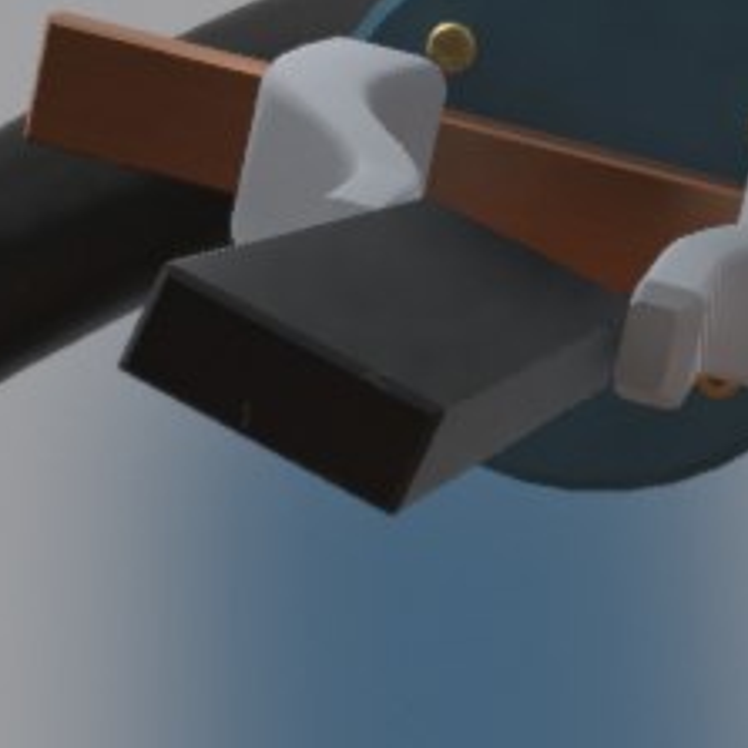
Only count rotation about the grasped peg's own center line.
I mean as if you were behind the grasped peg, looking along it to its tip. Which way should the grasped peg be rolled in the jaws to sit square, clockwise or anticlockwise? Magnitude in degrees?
12° clockwise

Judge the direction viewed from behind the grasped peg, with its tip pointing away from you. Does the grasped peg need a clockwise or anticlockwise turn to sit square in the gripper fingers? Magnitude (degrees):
12° clockwise

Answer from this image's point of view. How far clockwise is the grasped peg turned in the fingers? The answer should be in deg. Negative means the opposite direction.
12

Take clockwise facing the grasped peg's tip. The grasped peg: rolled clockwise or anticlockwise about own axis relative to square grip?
Clockwise
